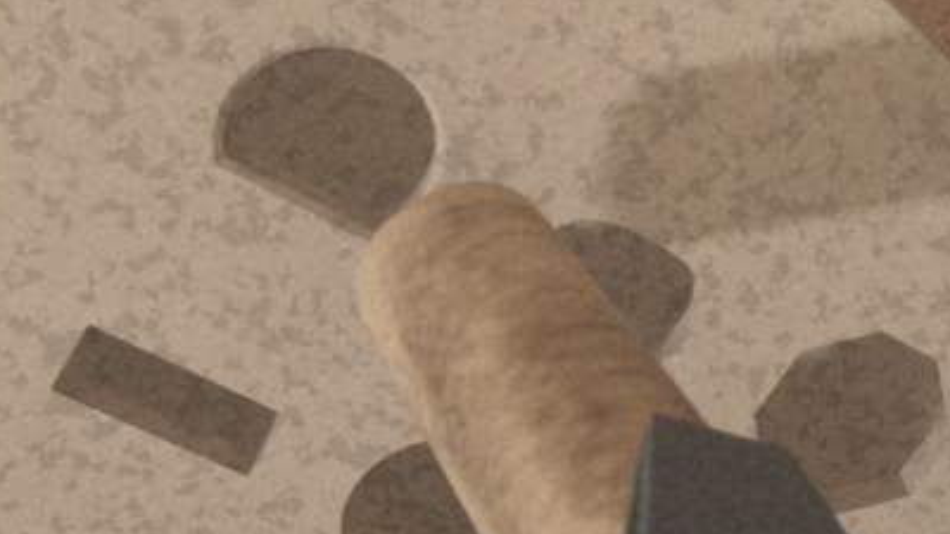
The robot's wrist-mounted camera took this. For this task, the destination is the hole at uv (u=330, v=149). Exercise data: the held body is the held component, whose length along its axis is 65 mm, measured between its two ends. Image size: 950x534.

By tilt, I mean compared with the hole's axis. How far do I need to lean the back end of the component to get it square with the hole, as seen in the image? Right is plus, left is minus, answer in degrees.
-21°
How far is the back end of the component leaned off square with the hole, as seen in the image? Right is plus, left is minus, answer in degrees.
21°
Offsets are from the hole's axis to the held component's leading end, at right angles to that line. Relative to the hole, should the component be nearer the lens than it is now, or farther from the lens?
Nearer
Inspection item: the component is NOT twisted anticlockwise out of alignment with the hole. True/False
False
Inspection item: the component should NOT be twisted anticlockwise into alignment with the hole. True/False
True
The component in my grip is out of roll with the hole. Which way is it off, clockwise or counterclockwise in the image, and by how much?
Counterclockwise, by 16°.
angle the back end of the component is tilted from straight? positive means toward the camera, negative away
-6°
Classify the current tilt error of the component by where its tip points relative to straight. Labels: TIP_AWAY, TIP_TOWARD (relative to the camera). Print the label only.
TIP_TOWARD
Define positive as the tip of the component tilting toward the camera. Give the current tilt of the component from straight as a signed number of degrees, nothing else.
6
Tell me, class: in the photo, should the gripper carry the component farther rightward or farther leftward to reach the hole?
It should carry it farther leftward.
